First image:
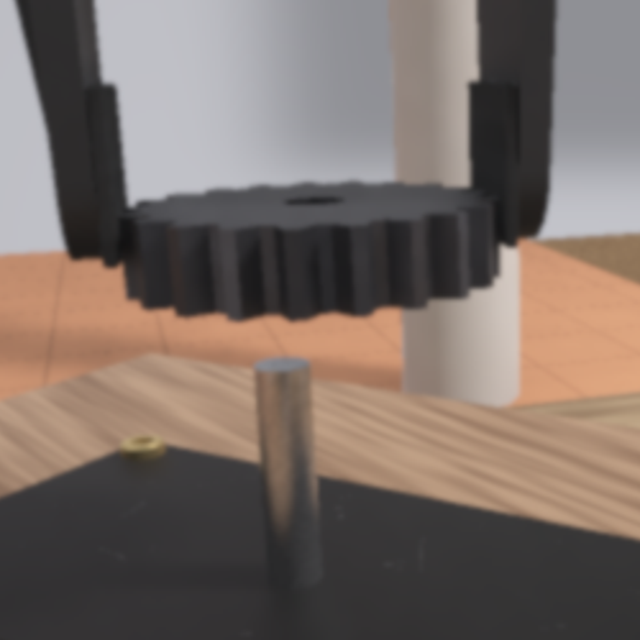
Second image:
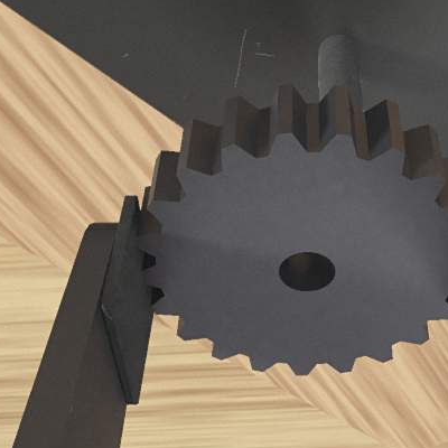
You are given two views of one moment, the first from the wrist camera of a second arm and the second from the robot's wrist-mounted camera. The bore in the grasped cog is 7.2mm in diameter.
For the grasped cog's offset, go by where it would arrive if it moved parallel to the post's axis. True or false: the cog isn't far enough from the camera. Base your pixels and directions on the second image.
False

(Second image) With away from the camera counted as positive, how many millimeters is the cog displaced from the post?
3.4 mm

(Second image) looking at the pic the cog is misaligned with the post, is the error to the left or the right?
to the left
